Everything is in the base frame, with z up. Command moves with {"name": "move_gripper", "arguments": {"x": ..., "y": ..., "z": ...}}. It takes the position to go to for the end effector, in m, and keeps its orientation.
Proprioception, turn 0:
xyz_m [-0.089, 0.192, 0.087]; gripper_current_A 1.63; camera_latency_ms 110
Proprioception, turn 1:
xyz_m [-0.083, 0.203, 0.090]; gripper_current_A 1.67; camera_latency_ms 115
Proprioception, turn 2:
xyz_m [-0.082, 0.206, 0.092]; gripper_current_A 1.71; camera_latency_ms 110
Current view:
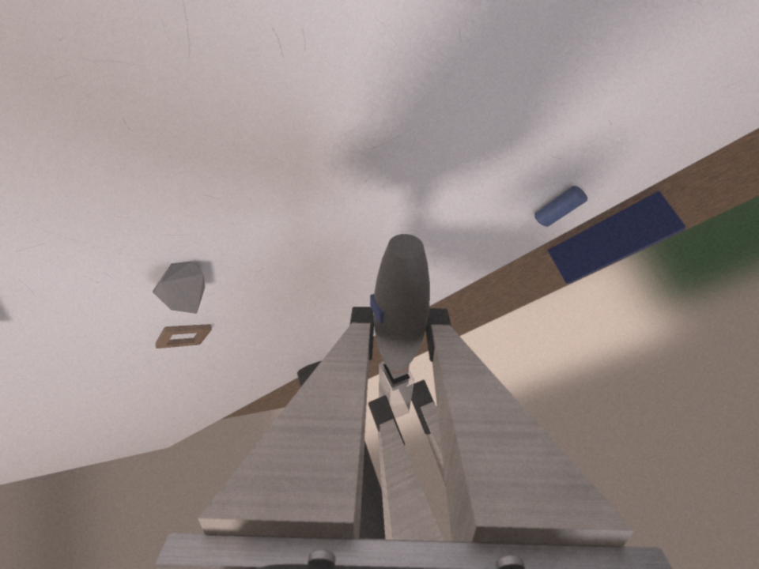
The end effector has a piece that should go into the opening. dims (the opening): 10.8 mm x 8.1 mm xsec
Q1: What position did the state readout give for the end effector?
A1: [-0.082, 0.206, 0.092]
